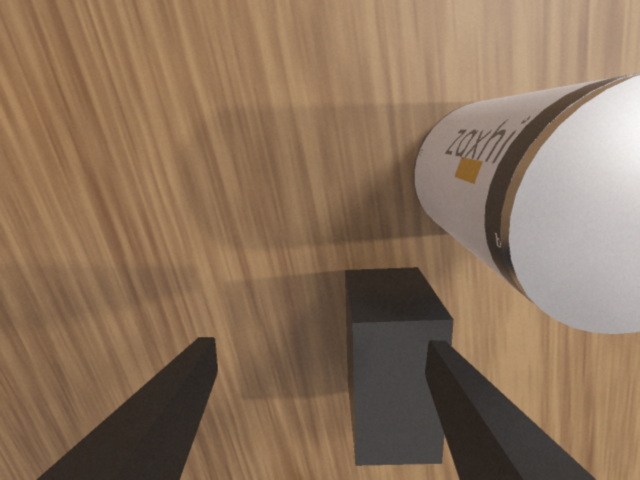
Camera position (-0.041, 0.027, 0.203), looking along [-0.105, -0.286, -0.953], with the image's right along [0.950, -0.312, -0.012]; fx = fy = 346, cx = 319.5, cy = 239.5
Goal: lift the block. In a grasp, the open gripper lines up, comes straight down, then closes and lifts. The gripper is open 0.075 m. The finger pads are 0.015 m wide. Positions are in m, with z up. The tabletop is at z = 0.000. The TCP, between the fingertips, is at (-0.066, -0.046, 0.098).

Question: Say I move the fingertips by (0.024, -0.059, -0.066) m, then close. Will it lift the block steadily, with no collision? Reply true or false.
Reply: true
